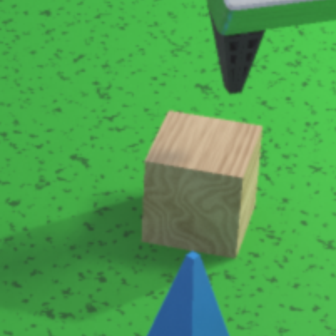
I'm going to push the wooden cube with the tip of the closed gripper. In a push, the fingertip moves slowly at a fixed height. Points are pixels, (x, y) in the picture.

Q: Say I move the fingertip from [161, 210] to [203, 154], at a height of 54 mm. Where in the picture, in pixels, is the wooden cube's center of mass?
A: [202, 183]

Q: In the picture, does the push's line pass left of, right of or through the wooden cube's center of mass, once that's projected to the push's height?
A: Through it

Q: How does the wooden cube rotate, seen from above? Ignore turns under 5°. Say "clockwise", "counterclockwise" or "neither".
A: neither
